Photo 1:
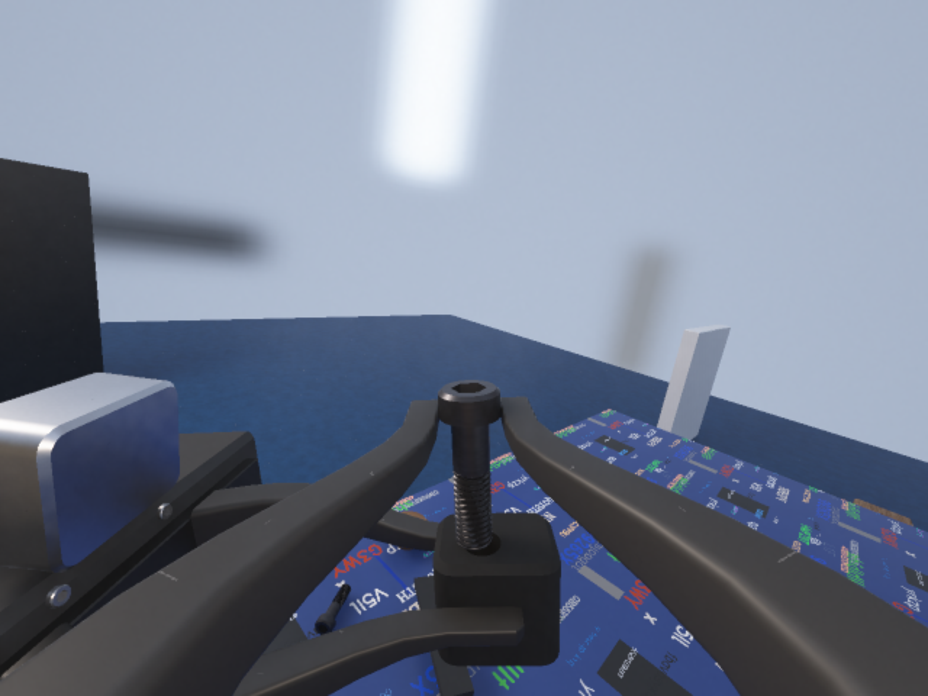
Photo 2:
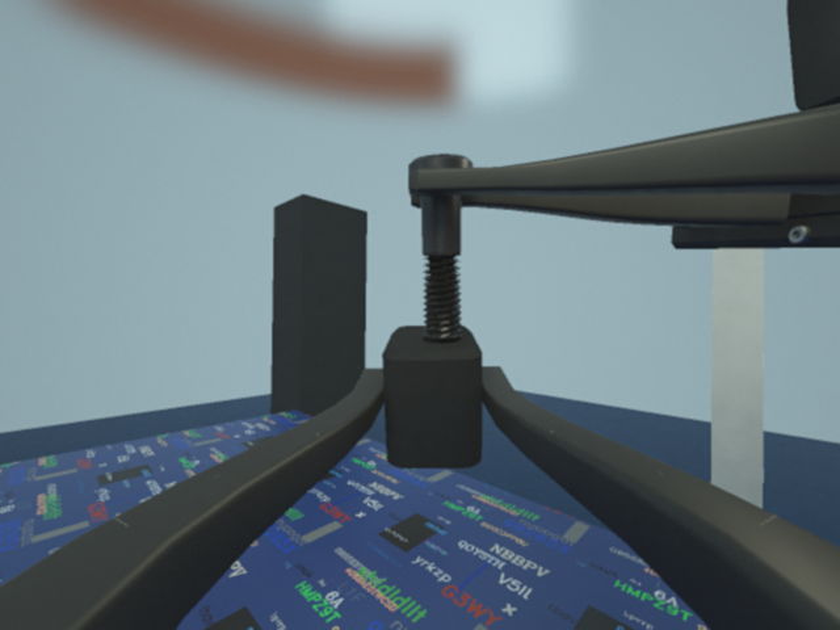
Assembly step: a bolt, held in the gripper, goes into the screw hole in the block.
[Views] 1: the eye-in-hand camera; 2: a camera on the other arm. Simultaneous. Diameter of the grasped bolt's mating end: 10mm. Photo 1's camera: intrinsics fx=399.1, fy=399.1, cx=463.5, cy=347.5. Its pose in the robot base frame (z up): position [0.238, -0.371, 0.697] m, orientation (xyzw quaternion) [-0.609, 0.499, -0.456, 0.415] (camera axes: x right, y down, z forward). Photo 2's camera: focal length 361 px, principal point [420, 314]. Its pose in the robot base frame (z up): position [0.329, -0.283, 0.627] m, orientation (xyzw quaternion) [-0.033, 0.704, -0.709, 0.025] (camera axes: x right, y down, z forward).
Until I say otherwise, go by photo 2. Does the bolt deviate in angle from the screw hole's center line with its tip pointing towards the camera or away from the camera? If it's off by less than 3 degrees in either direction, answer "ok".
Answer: ok

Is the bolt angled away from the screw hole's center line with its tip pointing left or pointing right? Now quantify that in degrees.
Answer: 0 degrees

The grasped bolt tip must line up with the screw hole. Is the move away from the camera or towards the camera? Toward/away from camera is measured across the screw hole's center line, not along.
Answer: away

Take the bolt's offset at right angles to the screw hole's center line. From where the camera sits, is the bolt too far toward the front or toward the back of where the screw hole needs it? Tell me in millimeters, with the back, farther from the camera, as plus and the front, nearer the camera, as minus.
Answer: -2 mm
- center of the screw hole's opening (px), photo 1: [482, 542]
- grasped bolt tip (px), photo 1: [474, 538]
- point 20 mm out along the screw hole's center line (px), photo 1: [480, 474]
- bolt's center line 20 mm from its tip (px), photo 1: [471, 470]
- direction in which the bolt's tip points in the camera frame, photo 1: [0.04, 0.98, 0.20]
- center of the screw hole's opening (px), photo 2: [441, 338]
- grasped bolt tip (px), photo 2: [442, 335]
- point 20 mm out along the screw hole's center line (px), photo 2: [440, 262]
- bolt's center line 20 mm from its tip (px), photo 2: [441, 256]
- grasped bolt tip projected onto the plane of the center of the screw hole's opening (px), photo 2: [442, 340]
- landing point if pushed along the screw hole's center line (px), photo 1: [474, 543]
